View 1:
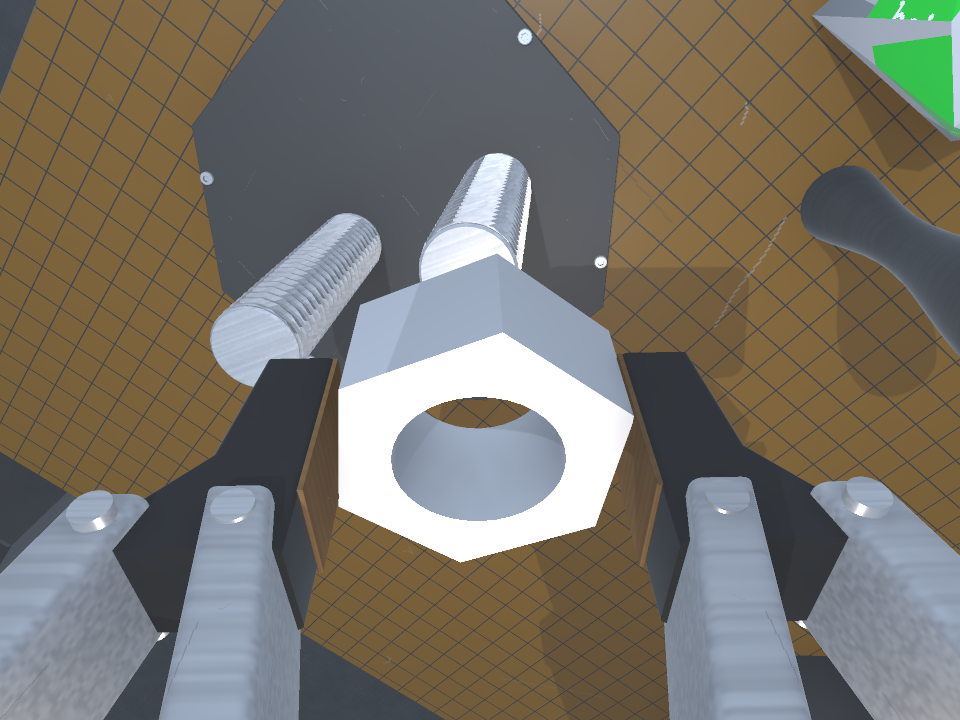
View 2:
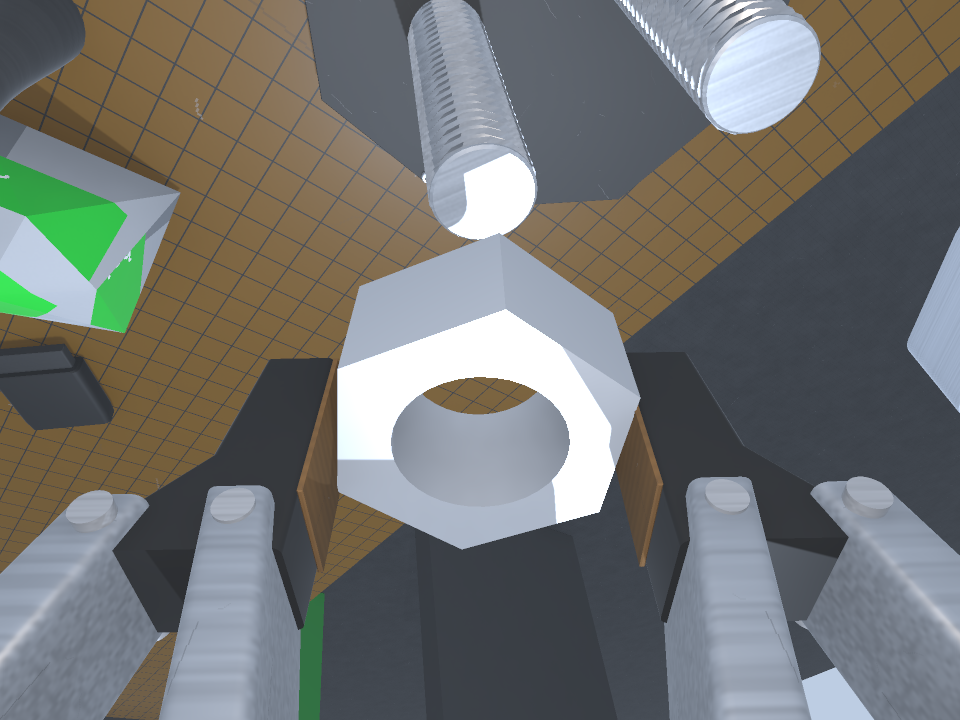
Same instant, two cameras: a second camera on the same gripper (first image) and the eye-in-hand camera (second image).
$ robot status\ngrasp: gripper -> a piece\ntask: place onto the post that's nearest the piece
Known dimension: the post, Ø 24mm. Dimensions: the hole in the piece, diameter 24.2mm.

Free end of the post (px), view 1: (467, 273)
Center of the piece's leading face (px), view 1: (477, 373)
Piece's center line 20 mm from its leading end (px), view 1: (478, 461)
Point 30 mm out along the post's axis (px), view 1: (449, 327)
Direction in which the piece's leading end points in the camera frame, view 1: [-0.01, -0.60, 0.80]
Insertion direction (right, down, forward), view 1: [0.10, -0.46, 0.88]
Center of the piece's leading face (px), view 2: (478, 357)
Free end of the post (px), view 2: (484, 196)
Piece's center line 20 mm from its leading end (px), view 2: (480, 445)
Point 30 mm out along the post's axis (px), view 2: (505, 287)
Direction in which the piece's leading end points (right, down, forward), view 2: [-0.01, -0.60, 0.80]
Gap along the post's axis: 47.1 mm
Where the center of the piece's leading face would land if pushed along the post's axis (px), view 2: (451, 198)
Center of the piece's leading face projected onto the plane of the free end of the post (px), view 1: (498, 275)
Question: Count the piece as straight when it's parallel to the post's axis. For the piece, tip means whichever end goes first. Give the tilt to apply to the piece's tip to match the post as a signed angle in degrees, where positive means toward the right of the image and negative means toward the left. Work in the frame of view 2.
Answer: -5°
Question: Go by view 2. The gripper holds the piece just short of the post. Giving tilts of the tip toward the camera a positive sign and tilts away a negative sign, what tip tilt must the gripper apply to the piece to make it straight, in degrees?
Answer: +10°
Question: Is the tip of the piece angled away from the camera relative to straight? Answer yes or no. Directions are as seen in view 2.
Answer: yes
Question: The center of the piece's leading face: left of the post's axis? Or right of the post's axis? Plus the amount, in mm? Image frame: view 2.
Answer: Left, 6.9 mm
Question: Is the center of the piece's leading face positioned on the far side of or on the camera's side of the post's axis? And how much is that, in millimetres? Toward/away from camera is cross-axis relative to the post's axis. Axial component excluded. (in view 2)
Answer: Camera's side, 1.4 mm
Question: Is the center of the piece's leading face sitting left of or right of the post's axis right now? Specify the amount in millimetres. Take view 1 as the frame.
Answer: Right, 6.8 mm
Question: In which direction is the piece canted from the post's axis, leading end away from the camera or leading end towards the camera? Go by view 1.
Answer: Towards
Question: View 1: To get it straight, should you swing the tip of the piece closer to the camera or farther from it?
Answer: farther
